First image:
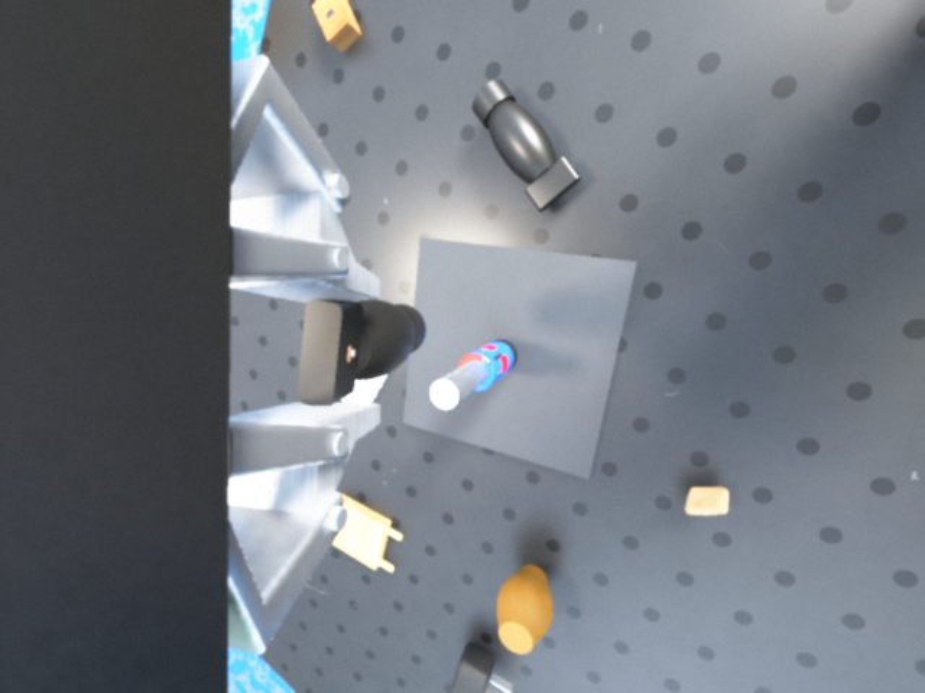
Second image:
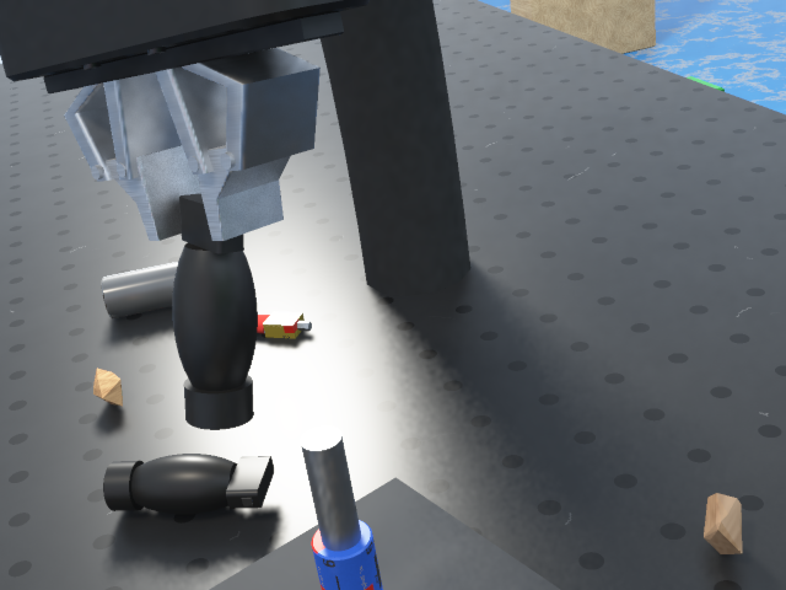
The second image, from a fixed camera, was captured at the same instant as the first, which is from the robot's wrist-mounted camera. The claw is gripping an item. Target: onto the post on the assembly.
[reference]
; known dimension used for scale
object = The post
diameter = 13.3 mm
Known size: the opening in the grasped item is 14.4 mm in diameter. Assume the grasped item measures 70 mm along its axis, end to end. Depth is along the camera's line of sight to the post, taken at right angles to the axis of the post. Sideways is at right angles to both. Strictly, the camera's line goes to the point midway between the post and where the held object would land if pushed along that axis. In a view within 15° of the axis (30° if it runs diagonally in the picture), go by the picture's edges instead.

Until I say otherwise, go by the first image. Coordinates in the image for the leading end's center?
(401, 329)

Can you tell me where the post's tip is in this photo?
(444, 394)

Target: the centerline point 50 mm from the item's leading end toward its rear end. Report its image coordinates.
(353, 344)

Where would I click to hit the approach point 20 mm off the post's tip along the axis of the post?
(422, 409)

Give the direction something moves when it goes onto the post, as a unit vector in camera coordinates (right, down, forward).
[0.37, -0.17, 0.91]

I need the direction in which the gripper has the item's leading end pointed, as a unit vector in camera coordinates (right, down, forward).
[0.13, -0.13, 0.98]

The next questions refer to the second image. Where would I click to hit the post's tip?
(321, 437)

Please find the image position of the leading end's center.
(220, 417)

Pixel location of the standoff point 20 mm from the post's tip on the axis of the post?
(309, 384)

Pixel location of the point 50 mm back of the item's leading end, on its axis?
(213, 265)

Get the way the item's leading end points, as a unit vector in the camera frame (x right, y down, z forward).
[0.00, 0.97, 0.26]

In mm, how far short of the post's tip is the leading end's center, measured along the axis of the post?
6.6 mm

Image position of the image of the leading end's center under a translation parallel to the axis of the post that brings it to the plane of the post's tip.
(224, 434)

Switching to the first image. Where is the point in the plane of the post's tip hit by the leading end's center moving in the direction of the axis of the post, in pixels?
(409, 327)

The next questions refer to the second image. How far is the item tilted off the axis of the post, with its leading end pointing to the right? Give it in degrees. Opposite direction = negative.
-10

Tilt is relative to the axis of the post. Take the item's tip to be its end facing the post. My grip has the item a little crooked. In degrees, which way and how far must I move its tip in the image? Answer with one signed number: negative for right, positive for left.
-10°

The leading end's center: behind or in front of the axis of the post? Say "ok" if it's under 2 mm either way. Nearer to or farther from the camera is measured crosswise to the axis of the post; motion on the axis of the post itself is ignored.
behind

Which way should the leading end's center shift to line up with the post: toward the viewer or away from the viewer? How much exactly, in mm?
toward, 15.6 mm

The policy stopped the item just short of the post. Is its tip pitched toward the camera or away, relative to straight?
Its tip is pitched toward the camera.

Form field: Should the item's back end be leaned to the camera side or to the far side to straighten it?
The back end should be leaned 10° to the camera side.
